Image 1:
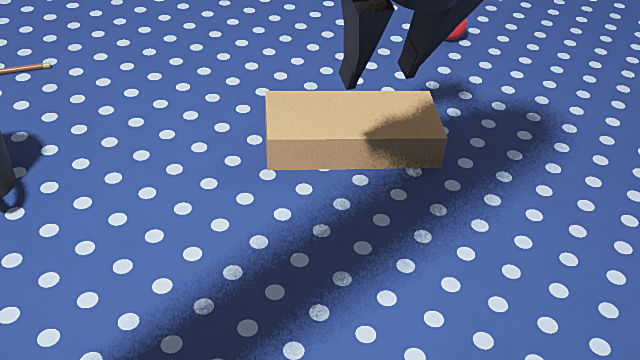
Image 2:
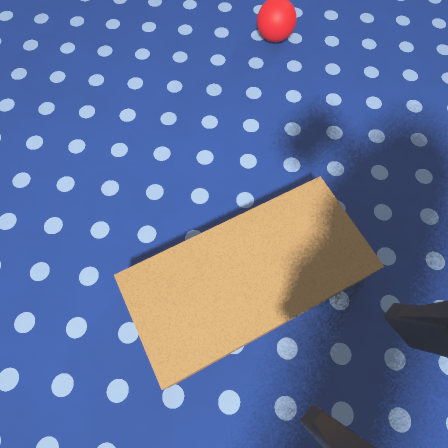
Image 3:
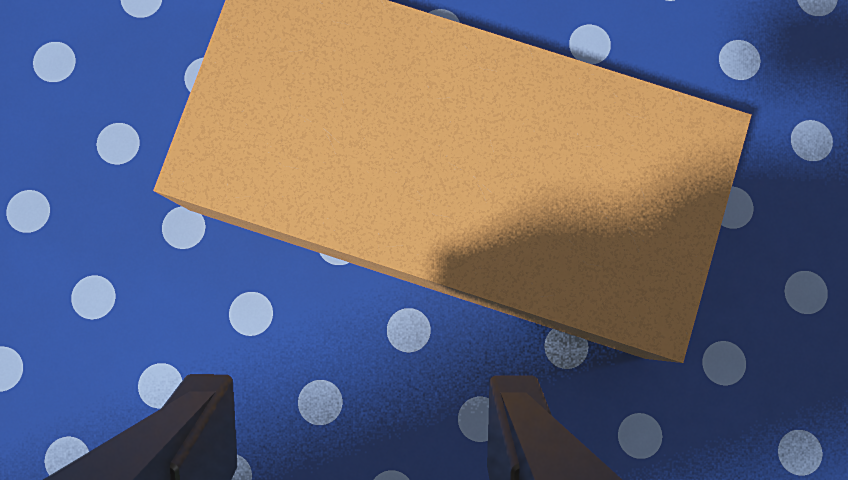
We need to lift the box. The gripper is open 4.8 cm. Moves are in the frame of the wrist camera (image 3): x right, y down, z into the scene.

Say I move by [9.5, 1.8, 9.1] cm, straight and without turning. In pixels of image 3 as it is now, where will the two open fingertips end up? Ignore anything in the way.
[613, 408] and [765, 409]

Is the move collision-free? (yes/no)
yes

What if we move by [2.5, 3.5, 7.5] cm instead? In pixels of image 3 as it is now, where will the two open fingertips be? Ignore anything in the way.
[388, 477] and [552, 477]

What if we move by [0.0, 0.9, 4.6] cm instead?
[282, 414] and [472, 415]
